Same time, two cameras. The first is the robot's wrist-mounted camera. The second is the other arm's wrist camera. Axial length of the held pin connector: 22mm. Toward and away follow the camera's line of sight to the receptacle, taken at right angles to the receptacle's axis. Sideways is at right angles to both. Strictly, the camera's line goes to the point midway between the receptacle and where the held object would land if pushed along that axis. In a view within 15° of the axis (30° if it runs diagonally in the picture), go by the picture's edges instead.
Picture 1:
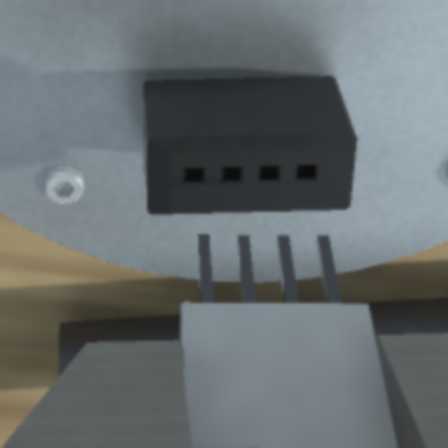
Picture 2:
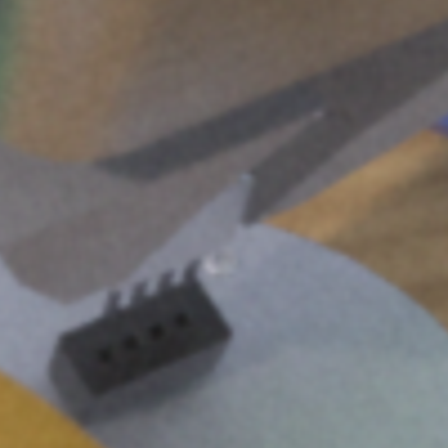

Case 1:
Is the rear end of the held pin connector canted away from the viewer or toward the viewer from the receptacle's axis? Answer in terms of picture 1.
away
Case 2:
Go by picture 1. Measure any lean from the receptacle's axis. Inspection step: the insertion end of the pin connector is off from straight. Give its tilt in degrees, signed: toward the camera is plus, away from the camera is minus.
6°
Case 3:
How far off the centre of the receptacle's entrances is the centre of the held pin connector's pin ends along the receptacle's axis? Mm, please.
7.2 mm
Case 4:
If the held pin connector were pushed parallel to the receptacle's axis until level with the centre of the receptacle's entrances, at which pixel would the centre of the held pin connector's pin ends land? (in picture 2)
(137, 326)
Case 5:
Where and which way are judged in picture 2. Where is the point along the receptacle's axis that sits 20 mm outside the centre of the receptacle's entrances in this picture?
(179, 257)
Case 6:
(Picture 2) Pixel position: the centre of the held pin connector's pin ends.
(148, 299)
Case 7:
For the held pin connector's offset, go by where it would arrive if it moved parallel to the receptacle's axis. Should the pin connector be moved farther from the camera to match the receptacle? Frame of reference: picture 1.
No
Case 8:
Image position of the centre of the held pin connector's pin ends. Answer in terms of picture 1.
(262, 238)
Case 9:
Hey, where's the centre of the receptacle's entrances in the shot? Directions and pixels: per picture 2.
(145, 335)
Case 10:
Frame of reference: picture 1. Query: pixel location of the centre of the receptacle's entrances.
(250, 174)
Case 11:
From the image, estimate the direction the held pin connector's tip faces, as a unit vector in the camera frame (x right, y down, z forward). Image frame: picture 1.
[0.02, -0.56, 0.83]
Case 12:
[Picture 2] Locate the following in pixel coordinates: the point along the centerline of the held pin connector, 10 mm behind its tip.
(163, 249)
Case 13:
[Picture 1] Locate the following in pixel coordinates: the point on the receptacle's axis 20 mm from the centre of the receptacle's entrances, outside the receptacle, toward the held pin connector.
(282, 332)
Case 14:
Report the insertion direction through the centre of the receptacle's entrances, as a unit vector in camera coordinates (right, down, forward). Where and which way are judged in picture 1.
[-0.02, -0.46, 0.89]
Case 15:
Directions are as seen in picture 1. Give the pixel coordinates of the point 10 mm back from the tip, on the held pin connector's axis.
(273, 330)
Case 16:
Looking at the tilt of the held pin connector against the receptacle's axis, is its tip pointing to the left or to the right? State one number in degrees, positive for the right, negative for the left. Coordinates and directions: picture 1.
4
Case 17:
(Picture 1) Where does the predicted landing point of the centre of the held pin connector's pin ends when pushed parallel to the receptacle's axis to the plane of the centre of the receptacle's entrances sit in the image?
(252, 187)
